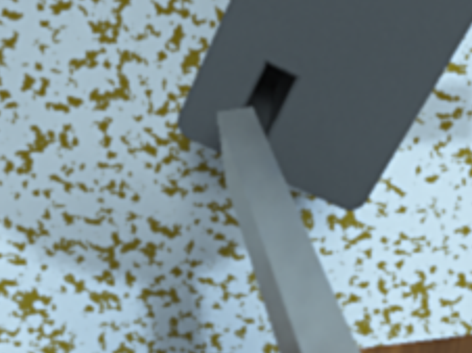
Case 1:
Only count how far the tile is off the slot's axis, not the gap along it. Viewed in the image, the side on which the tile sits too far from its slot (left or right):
Left
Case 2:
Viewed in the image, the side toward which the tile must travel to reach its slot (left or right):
Right
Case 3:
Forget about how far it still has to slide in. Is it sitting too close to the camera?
No
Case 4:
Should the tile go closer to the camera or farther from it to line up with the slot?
Closer
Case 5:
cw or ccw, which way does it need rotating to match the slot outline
cw
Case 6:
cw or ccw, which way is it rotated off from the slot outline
ccw
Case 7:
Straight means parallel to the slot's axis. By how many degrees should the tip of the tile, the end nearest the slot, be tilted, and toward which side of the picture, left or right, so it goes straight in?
18° to the right
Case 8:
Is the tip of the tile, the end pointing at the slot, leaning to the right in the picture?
No
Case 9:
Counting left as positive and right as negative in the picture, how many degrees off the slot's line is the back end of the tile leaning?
-18°
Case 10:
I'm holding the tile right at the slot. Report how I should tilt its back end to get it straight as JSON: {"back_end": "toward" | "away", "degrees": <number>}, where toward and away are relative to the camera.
{"back_end": "toward", "degrees": 3}
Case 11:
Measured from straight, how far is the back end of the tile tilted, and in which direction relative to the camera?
3°, away from the camera
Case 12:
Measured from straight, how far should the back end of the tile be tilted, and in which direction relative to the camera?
3°, toward the camera
